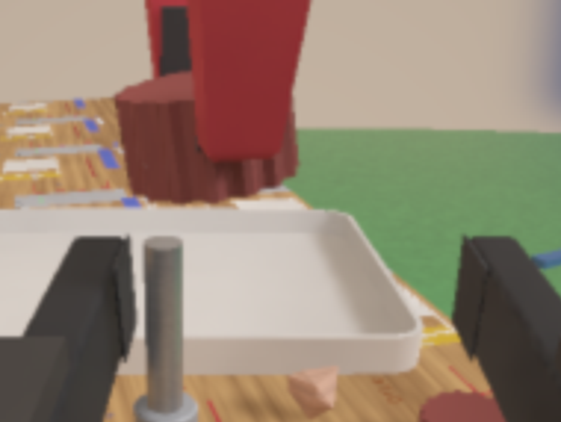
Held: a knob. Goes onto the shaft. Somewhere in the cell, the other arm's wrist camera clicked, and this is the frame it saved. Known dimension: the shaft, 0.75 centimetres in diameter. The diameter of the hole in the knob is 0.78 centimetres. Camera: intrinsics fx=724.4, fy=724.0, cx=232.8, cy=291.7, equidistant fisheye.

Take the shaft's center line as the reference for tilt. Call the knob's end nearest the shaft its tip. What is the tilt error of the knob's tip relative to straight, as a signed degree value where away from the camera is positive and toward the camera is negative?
+2°
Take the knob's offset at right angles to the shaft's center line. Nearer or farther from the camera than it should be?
farther
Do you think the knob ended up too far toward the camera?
No
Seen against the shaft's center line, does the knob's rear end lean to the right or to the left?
Left
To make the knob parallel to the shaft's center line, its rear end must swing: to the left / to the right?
Right
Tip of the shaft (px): (163, 242)
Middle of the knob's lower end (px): (213, 174)
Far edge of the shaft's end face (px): (164, 235)
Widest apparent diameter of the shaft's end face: 40 px
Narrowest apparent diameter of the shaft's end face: 14 px
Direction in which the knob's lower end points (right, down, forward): [0.11, 0.89, 0.45]
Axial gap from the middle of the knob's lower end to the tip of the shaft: 11.6 mm
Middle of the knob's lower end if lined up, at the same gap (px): (163, 181)
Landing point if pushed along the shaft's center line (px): (212, 233)
